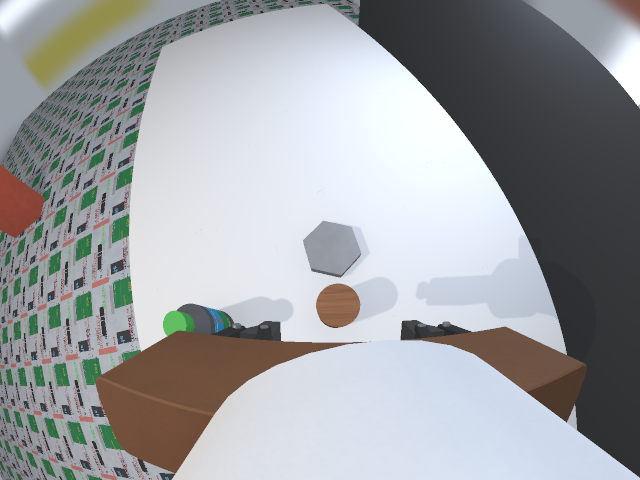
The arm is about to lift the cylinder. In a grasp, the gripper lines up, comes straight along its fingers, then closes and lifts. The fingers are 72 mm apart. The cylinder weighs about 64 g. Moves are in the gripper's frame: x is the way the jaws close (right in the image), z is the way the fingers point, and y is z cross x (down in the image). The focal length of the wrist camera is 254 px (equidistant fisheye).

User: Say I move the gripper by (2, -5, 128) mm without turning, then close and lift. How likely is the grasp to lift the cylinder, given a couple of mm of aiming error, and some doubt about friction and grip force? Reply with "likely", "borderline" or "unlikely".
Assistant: borderline
